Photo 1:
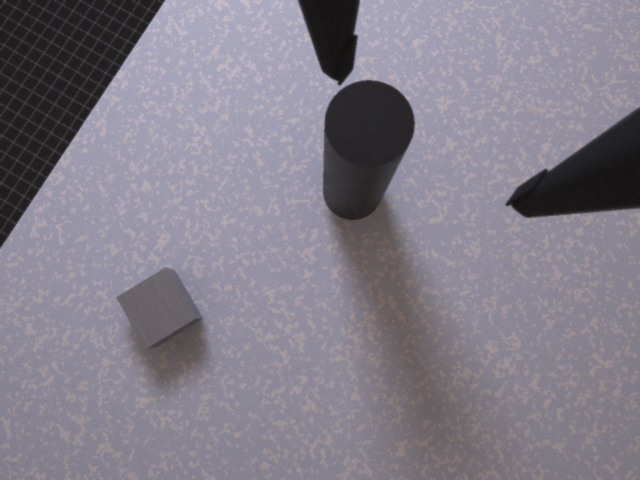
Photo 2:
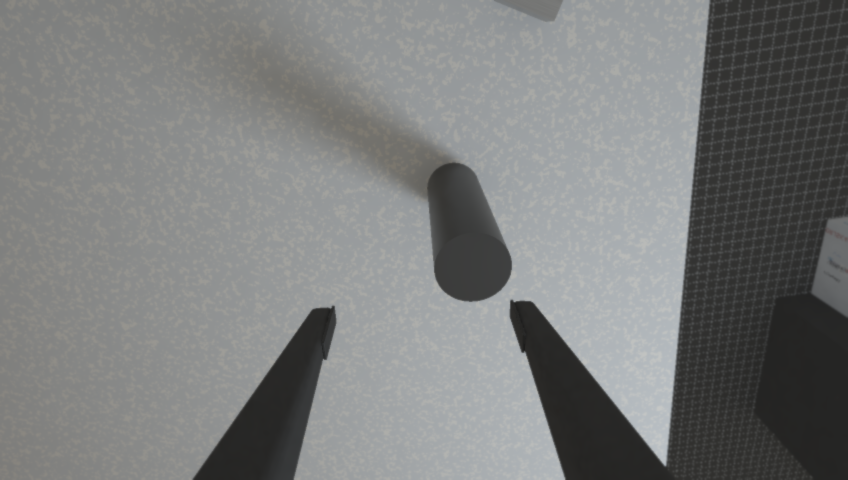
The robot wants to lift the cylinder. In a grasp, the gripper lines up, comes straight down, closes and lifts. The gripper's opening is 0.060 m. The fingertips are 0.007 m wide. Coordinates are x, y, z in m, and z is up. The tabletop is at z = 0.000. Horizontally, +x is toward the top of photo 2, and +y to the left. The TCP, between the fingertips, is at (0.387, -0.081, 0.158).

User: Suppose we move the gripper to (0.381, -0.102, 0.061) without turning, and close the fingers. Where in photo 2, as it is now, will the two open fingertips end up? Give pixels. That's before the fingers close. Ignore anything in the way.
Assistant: (403, 221) and (513, 218)

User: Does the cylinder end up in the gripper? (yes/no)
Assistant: yes
